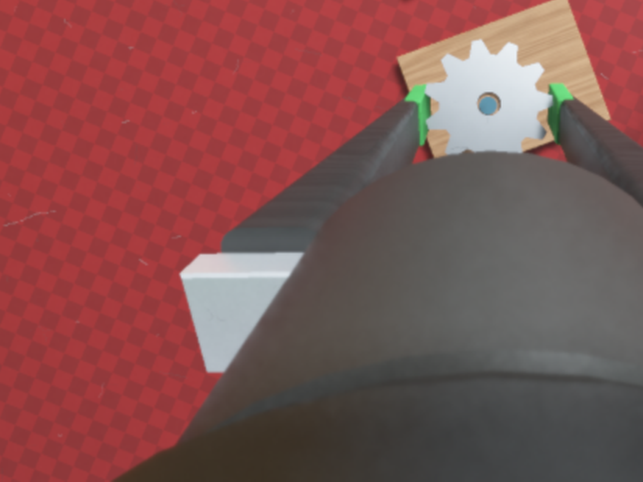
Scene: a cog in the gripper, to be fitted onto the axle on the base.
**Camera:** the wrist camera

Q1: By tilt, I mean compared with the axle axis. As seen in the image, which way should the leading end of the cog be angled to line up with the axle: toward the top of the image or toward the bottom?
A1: top
